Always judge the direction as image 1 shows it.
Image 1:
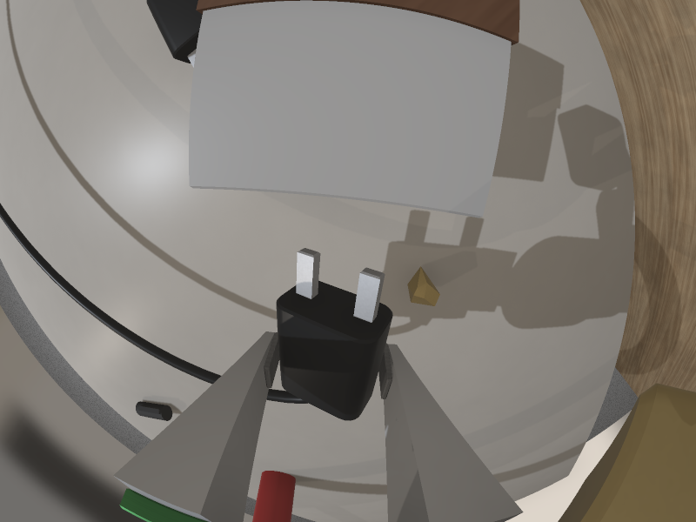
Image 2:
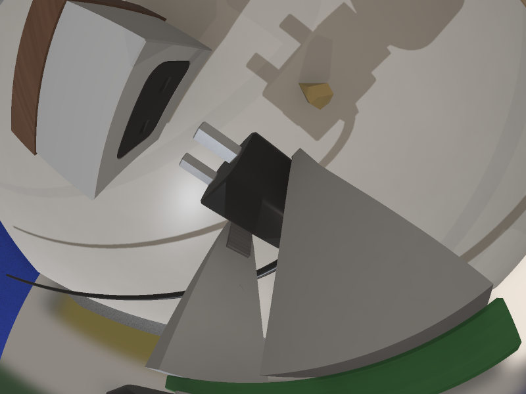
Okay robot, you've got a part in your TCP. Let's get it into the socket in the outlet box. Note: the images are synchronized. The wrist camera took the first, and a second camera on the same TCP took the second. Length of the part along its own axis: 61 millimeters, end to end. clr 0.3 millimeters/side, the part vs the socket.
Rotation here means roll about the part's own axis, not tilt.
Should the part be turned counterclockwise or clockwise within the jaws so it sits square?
counterclockwise
